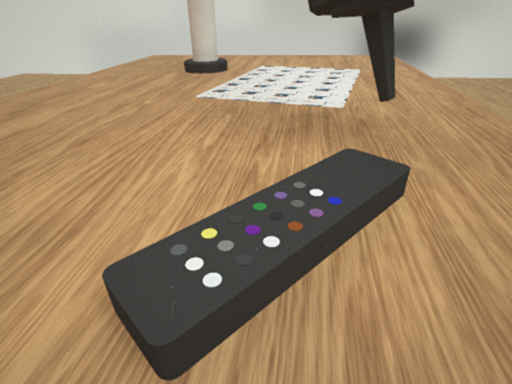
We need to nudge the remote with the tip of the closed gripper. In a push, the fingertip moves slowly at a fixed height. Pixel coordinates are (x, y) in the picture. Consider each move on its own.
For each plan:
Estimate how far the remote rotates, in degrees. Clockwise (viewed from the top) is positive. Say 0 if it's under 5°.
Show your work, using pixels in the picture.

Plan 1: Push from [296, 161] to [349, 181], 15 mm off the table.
Center of mass: [291, 221]
Looking along the push, its line passes 51 mm left of the center of mass.
Pushing on the left turns it clockwise.
Answer: 16

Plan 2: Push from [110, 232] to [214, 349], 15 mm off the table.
Center of mass: [291, 221]
Looking along the push, its line passes 75 mm right of the center of mass.
Pushing on the right turns it counterclockwise.
Answer: -29
